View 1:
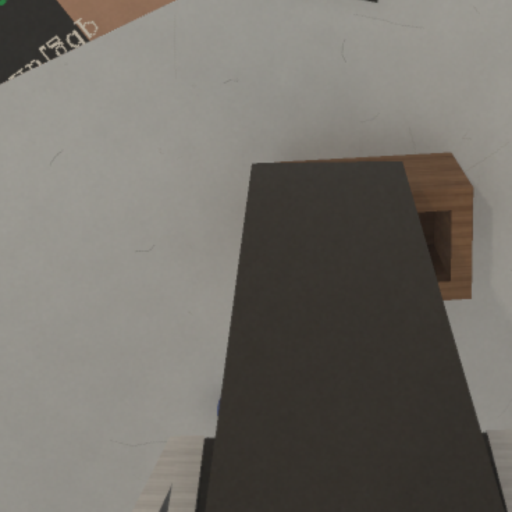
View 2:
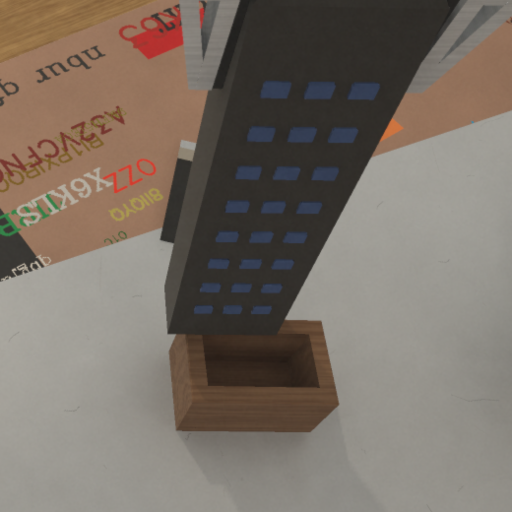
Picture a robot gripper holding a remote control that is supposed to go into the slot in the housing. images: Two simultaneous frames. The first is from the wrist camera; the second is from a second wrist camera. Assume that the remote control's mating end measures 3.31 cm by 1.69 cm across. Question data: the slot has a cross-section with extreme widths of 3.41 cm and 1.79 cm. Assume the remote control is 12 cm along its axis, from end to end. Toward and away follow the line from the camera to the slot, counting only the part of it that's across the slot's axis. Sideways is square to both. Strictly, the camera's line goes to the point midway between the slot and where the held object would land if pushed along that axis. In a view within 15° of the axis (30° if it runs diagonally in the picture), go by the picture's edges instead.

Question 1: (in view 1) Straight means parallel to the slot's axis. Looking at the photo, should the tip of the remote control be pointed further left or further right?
It should be pointed further left.
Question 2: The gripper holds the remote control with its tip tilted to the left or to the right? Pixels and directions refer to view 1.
The tip is tilted to the right.
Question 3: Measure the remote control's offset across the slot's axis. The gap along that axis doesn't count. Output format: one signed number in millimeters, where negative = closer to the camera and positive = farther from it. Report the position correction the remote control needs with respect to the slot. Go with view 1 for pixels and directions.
17.3
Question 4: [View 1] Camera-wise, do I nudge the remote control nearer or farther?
farther
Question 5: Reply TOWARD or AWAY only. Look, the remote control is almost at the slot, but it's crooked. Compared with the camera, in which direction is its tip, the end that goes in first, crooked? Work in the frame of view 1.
AWAY
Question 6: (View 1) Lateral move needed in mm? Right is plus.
7.6 mm
